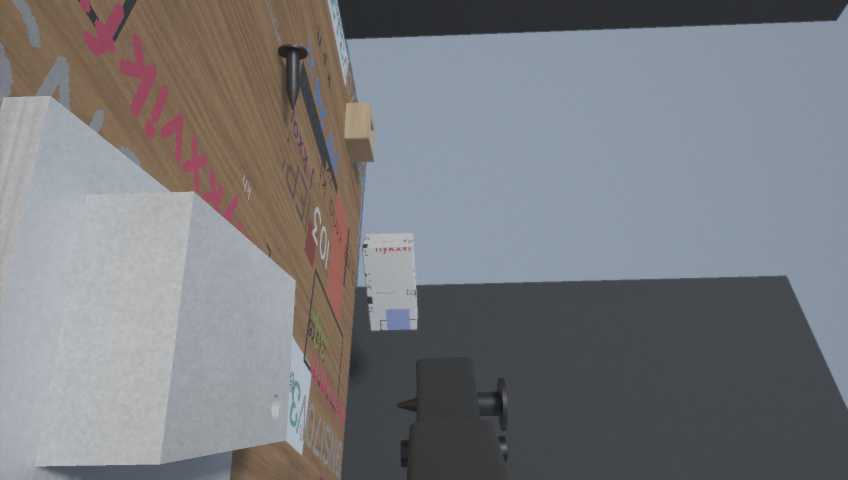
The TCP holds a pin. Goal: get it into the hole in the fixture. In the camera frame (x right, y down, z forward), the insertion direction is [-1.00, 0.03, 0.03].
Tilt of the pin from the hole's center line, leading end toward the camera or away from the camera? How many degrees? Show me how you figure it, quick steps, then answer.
If it were straight, the pin would be seen about 85° from end-on
It's seen about 85° from end-on
Its back end leans 85 - 85 = 0°
Answer: 0 degrees
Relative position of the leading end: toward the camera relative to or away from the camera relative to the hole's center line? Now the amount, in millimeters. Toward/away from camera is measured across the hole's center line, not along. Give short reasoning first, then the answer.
Leading end at (397, 405), hole at (275, 407)
Gap along the axis ≈ 30.2 mm
Pushed straight in, it lands at (275, 407)
Its miss has a component of 0.1 px toward the camera
Scale that way ≈ 1.25 px/mm
Offset = 0.1 / 1.25 = 0.1 mm
Answer: Toward, 0.1 mm
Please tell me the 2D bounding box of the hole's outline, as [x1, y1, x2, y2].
[271, 394, 279, 420]
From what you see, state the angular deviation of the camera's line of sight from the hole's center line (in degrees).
73 degrees
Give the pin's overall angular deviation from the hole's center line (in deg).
0 degrees
